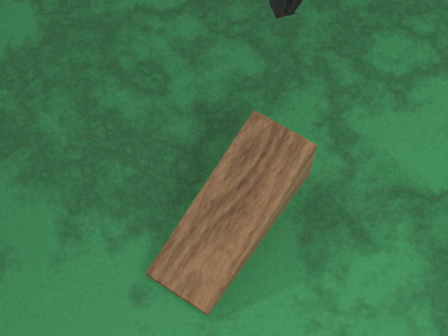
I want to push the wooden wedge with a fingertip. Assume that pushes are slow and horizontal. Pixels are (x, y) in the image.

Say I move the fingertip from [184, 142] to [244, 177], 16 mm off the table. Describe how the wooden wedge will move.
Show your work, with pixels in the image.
In the image, it goes mostly right.
The center of mass is at [246, 194].
The push's line passes above the center of mass.
Pushing right, above the center of mass, turns it clockwise.
Answer: It slides, and turns clockwise by about 20° (seen from above).
